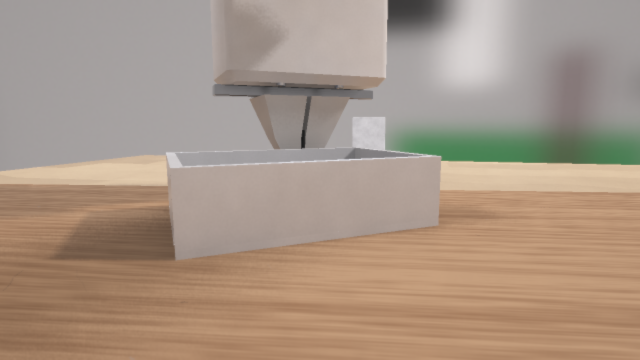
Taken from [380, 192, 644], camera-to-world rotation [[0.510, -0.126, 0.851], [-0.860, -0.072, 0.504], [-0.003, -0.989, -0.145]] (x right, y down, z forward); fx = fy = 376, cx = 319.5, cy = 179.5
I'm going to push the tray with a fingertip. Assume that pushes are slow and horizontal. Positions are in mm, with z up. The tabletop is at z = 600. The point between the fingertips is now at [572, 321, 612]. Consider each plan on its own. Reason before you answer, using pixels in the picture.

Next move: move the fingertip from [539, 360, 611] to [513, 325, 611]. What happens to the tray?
Center of mass: [294, 196]
Path: [214, 181] to [224, 193]
Looking along the push, its line passes 29 mm right of the center of mass.
Pushing on the right turns it counterclockwise.
Answer: It slides, and turns counterclockwise by about 10° (seen from above).

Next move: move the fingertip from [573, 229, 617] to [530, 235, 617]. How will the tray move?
Center of mass: [294, 196]
Path: [452, 179] to [417, 191]
Looking along the push, its line passes 55 mm left of the center of mass.
Pushing on the left turns it clockwise.
Answer: It slides, and turns clockwise by about 20° (seen from above).

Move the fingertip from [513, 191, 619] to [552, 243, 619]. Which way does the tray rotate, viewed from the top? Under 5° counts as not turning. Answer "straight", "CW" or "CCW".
Center of mass: [294, 196]
Path: [542, 206] to [413, 178]
Looking along the push, its line passes 51 mm right of the center of mass.
Pushing on the right turns it counterclockwise.
Answer: CCW
